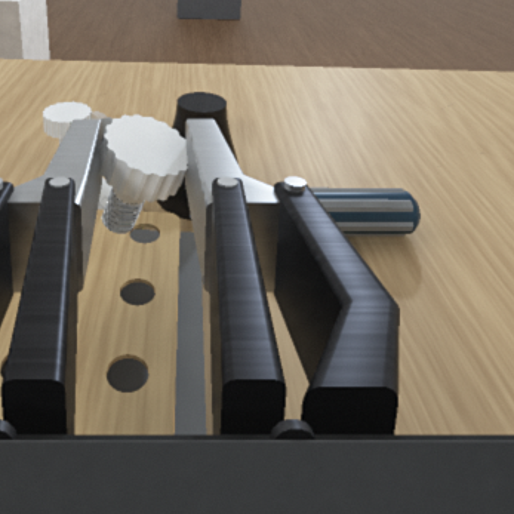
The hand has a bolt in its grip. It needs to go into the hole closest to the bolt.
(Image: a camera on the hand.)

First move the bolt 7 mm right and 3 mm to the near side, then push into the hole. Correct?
Not yet. Swing the bolt's top 17° left and 11° to the far side, pivoting on its tip. Then make that move, and push it straight in.
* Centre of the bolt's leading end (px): [117, 221]
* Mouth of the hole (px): [137, 291]
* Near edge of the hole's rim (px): [138, 305]
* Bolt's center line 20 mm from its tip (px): [134, 179]
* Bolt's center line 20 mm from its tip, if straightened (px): [116, 171]
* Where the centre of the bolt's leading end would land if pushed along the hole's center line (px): [119, 286]
